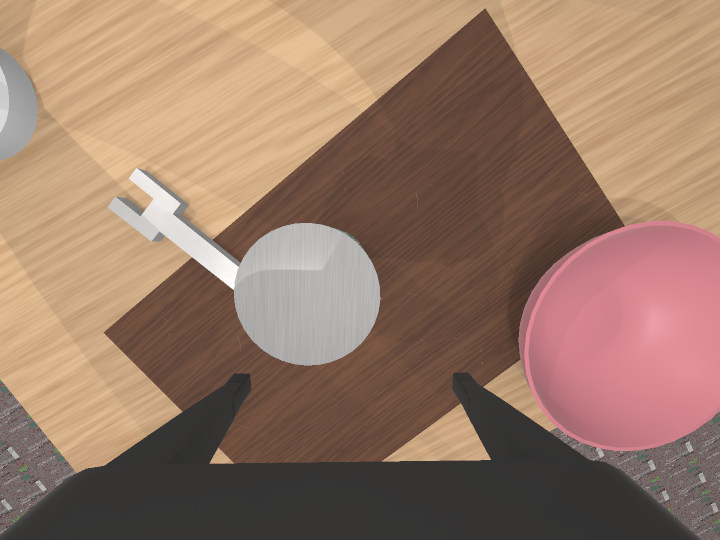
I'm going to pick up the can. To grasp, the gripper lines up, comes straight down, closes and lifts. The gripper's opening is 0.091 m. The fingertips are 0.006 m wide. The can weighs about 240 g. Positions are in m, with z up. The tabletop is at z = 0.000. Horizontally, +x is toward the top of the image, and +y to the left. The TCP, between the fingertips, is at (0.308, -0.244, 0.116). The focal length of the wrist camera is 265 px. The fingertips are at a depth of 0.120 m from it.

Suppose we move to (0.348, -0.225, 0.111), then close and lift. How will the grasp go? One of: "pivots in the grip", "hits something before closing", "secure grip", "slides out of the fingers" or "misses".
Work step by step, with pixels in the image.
Open fingertips: (207, 293) and (409, 294)
Their height above the table: 0.111 m
Way in: clear.
The fingers overlap it by 0.023 m from their tips.
Width at the pads: 0.052 m
Once gripped, the pads press on it head-on.
Weight: about 240 g
Center of mass: (326, 271), 0.004 m horizontally from the middle of where it's gripped
The pads can hold that.
Answer: secure grip

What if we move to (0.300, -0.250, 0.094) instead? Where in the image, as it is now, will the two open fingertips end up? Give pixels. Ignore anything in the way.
(278, 373) and (447, 373)

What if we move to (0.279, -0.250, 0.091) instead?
(281, 406) and (443, 405)

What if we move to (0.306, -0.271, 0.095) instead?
(316, 363) and (485, 363)
